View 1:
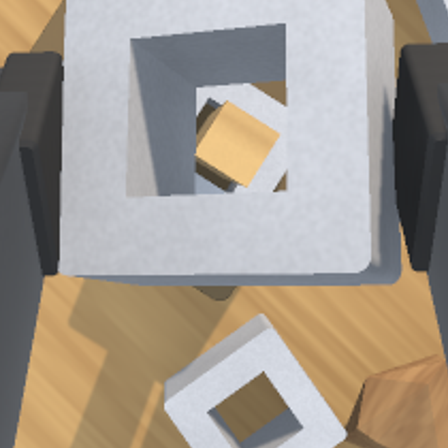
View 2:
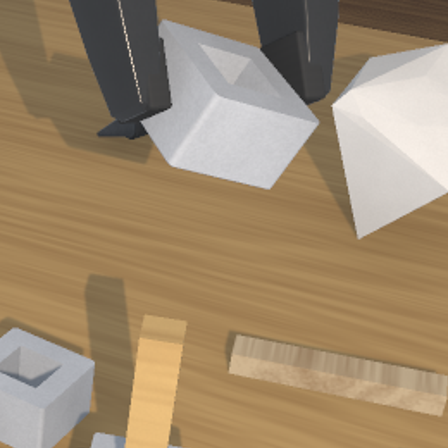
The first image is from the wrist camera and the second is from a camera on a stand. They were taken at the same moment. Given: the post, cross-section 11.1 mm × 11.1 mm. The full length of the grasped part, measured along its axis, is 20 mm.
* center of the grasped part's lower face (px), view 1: [261, 149]
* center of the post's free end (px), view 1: [237, 144]
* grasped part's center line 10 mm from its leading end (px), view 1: [235, 132]
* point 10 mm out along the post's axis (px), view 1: [241, 143]
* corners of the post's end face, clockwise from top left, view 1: [227, 100], [280, 134], [247, 187], [193, 153]
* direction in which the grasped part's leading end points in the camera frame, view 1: [0.34, 0.21, 0.92]
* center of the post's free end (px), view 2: [163, 329]
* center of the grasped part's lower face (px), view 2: [193, 138]
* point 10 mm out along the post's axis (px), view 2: [168, 297]
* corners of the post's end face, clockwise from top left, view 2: [144, 314], [187, 321], [183, 344], [139, 337]
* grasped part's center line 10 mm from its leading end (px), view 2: [216, 105]
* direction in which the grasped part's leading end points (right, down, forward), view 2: [-0.41, 0.73, 0.55]
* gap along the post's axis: 54.4 mm
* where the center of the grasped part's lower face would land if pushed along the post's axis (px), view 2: [166, 326]
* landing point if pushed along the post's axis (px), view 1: [229, 150]
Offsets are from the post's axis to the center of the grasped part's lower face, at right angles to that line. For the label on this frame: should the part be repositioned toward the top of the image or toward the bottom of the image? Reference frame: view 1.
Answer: Top
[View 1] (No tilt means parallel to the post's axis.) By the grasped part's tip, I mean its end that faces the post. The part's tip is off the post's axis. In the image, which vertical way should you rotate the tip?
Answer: Up
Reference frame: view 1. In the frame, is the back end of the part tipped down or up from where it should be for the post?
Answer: up
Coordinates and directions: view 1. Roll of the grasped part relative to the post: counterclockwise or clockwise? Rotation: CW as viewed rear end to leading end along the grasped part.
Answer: counterclockwise
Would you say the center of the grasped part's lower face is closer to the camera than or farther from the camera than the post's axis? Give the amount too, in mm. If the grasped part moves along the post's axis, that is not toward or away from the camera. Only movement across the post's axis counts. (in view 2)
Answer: 1.8 mm farther
